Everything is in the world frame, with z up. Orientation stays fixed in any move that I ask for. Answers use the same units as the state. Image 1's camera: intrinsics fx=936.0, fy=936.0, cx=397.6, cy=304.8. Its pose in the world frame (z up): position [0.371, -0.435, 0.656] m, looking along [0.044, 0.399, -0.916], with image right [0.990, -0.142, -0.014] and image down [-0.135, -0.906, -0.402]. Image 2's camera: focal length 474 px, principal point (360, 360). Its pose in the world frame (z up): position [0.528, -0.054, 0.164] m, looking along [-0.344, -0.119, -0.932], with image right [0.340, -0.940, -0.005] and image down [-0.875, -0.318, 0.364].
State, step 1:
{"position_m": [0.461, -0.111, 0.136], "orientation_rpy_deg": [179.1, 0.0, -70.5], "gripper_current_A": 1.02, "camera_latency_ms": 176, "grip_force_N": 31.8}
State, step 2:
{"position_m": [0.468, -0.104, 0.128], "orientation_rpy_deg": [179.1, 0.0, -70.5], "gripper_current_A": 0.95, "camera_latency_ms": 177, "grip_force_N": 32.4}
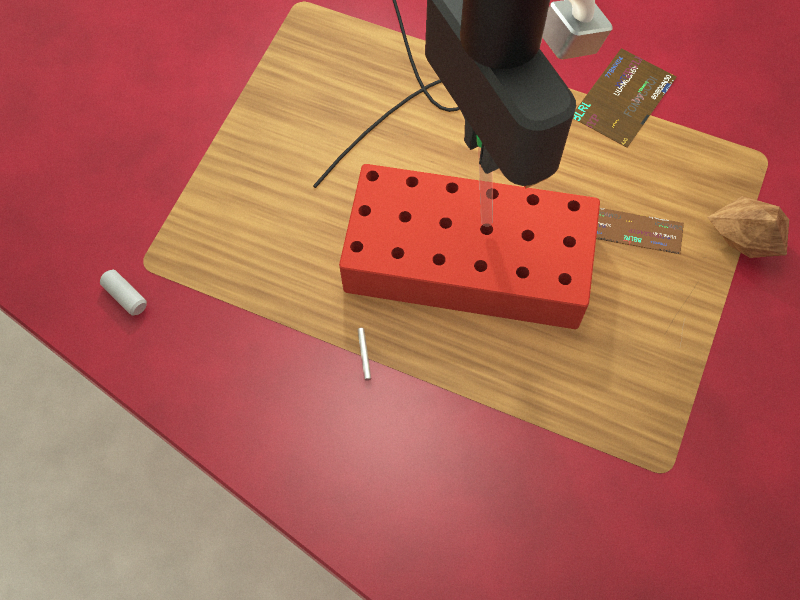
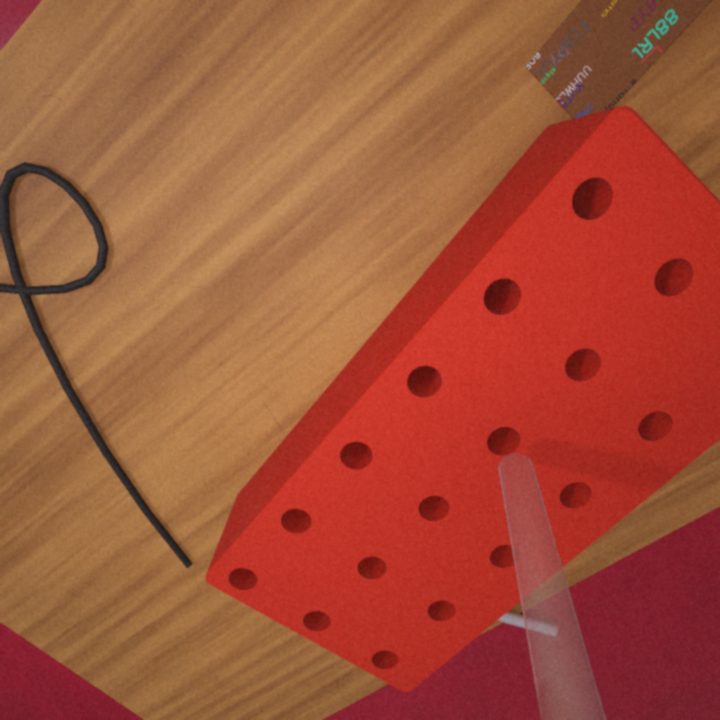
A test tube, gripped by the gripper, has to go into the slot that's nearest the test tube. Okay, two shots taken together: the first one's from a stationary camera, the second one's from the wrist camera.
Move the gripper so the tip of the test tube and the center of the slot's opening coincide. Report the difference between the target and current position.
[0.001, 0.000, -0.011]
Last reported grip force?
32.4 N
